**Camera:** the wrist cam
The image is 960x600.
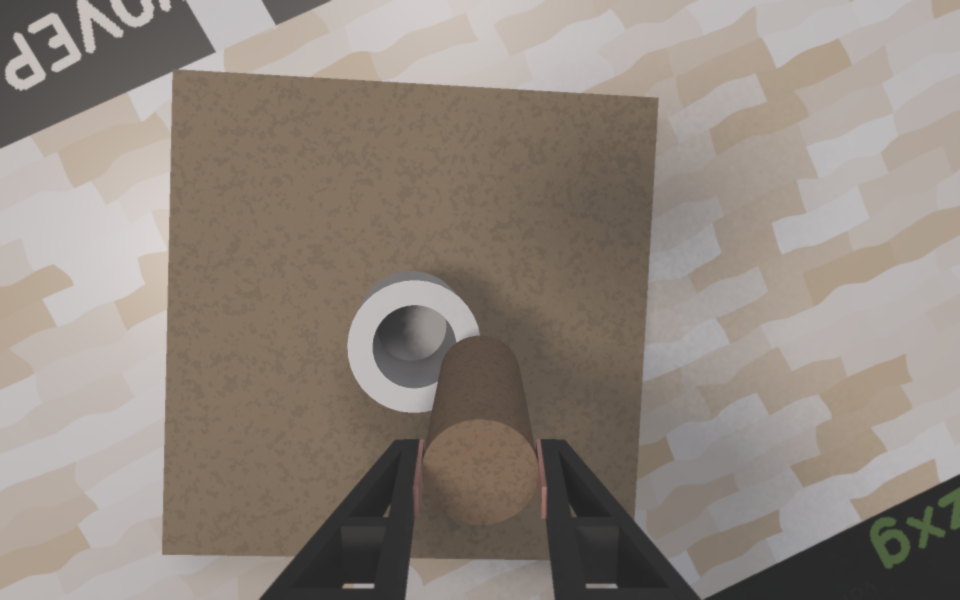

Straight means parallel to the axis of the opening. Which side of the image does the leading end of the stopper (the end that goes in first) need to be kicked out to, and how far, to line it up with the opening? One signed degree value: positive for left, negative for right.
5°

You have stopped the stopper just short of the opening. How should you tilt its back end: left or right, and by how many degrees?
Right, 5°

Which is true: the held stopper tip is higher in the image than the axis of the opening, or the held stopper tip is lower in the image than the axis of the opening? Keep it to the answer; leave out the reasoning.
lower

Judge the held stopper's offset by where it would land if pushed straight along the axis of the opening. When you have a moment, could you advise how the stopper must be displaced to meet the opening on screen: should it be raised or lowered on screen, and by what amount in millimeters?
Raised, 4 mm

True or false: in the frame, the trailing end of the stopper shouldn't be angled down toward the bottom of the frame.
True

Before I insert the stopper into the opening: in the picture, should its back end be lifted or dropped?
Lifted

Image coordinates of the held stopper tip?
[479, 372]

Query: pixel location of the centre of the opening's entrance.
[414, 346]

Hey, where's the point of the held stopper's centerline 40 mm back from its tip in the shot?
[479, 471]

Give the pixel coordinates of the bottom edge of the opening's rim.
[414, 388]

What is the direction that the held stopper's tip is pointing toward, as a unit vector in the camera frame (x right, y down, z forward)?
[0.00, -0.30, 0.96]

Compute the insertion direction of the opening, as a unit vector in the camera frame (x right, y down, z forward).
[-0.09, -0.07, 0.99]

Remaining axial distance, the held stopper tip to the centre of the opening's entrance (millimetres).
Unclear when looking along the axis: probably 0 to 20 mm. A look from the side would settle it.

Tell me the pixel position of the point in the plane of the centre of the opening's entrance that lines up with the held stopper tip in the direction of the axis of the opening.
[475, 365]
